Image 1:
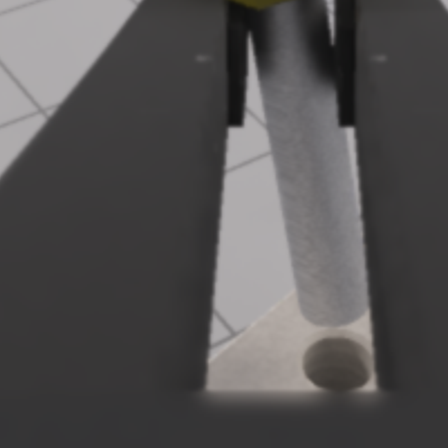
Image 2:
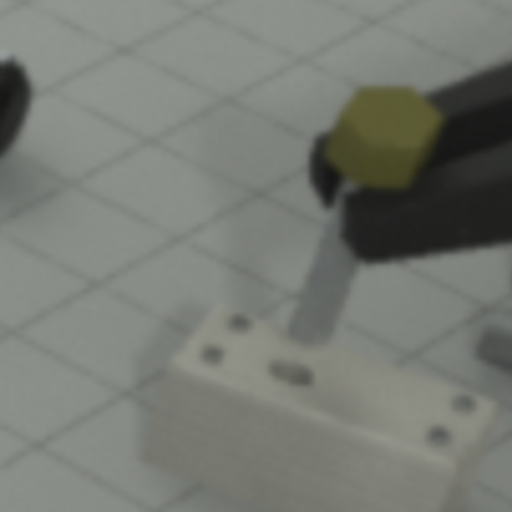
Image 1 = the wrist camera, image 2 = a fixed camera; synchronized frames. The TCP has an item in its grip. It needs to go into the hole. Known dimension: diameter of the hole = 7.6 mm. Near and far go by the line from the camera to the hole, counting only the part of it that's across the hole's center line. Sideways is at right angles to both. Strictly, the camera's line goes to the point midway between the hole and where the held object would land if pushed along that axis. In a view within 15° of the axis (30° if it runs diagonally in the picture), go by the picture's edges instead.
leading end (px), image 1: (335, 304)
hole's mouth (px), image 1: (338, 360)
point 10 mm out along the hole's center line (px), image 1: (344, 291)
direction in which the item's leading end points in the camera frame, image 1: [0.14, 0.88, 0.46]
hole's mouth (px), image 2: (294, 371)
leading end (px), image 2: (308, 334)
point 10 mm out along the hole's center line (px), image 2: (310, 322)
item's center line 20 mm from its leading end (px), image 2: (341, 248)
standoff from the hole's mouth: 8.1 mm
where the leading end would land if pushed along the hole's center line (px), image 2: (295, 373)
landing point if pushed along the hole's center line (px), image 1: (331, 360)

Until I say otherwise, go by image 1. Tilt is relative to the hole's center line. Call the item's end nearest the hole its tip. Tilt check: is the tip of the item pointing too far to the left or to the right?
right
